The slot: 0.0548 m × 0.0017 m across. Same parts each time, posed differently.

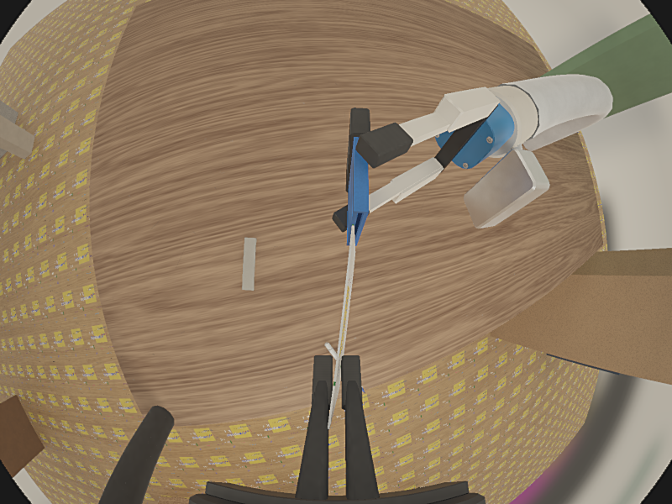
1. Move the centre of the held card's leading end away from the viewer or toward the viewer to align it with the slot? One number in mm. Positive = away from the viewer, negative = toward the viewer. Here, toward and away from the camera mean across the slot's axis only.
-5

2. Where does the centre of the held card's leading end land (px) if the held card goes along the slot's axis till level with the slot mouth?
(354, 235)

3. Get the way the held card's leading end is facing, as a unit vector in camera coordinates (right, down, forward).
[0.12, -0.97, 0.20]

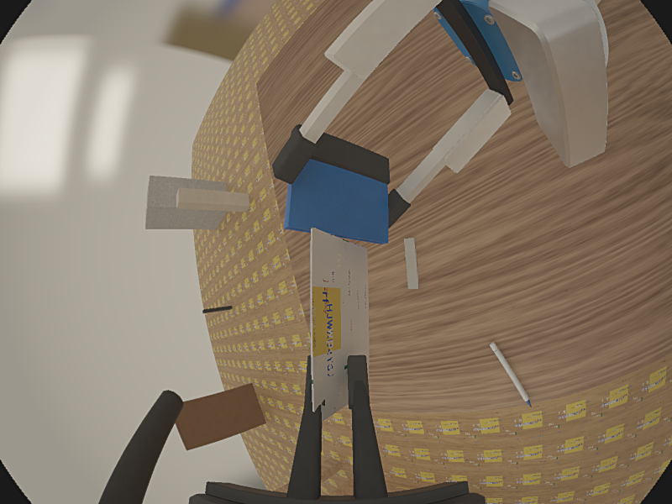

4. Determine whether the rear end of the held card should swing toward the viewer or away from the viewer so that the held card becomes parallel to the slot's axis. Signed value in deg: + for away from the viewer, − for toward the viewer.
3

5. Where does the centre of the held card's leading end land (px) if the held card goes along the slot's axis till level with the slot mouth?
(344, 237)

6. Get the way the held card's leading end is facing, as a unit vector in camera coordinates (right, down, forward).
[-0.01, -0.98, 0.19]

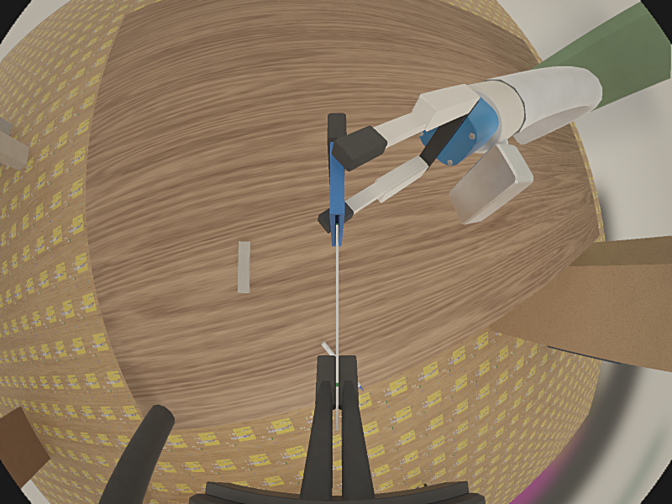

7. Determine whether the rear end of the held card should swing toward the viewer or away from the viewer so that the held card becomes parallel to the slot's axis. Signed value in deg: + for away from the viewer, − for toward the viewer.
0

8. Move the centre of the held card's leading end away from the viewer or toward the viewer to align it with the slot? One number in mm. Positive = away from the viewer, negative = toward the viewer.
0

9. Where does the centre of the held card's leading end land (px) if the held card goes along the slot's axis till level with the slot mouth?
(336, 233)

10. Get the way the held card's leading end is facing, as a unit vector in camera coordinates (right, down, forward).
[0.00, -0.98, 0.20]

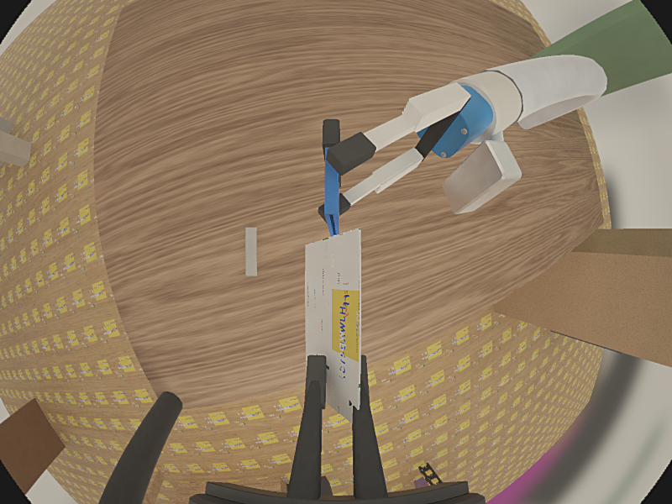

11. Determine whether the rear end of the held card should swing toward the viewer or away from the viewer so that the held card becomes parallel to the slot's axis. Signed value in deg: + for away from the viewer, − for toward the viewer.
0

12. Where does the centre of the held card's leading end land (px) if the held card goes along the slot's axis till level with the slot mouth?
(327, 218)

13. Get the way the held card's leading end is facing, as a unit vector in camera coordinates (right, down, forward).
[0.00, -0.99, 0.11]

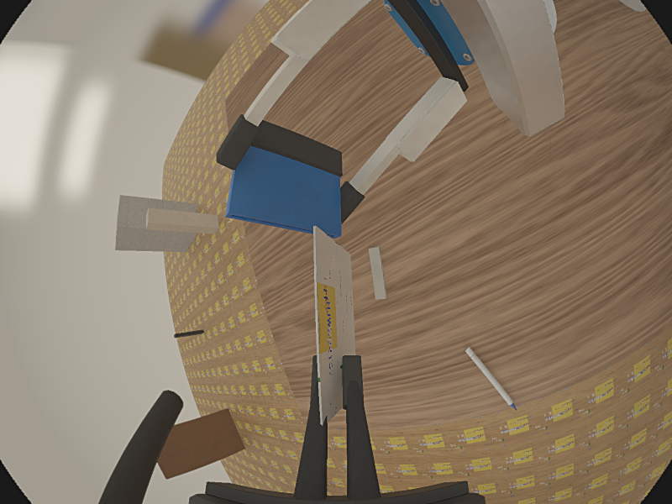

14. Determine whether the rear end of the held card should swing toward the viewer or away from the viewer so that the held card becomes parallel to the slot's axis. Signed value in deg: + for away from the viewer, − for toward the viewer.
2

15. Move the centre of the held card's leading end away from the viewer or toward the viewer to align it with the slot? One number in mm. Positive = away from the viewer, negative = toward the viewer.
-16

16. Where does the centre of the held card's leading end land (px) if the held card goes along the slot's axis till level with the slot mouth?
(335, 237)

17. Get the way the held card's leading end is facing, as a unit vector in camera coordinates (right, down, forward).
[-0.04, -0.96, 0.27]

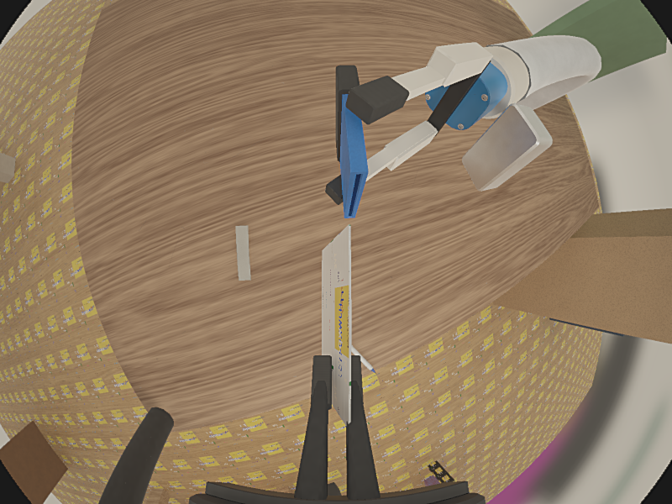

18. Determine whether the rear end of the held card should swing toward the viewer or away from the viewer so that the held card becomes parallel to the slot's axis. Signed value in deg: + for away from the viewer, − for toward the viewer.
4

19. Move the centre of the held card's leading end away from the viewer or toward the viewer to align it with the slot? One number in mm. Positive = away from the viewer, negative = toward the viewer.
-20

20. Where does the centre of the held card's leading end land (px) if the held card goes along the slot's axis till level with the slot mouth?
(331, 214)

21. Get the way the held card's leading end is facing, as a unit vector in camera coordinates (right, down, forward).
[0.00, -0.98, 0.20]

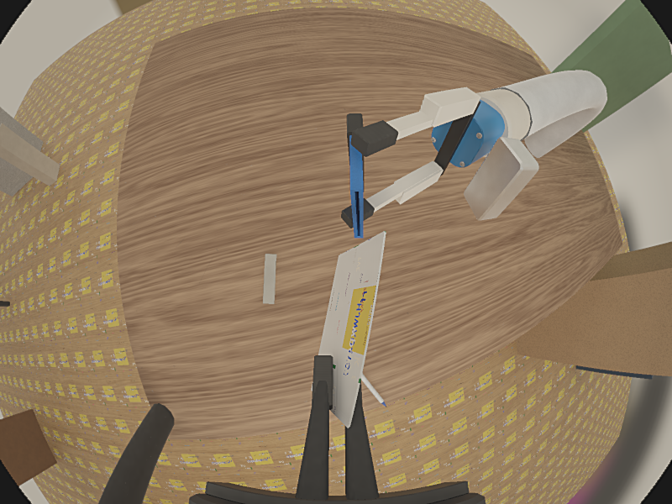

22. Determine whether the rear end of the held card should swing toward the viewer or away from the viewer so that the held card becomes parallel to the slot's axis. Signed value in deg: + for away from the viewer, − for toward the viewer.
0

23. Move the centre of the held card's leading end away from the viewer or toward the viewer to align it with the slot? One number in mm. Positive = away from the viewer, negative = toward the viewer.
0

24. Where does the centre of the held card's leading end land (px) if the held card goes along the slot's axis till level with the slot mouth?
(358, 218)

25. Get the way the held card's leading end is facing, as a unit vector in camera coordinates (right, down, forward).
[0.19, -0.94, 0.30]

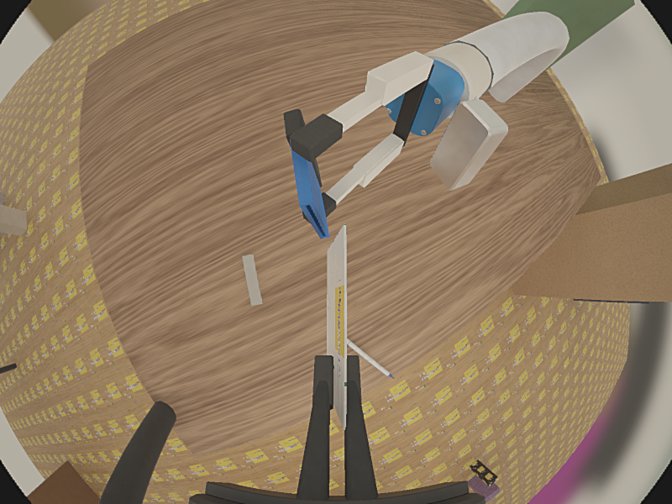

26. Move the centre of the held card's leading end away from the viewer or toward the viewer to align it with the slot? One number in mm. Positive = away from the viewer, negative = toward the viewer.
0

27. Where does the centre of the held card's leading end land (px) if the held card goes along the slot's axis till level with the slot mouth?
(331, 221)

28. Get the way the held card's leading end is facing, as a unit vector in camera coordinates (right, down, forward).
[0.00, -0.98, 0.20]
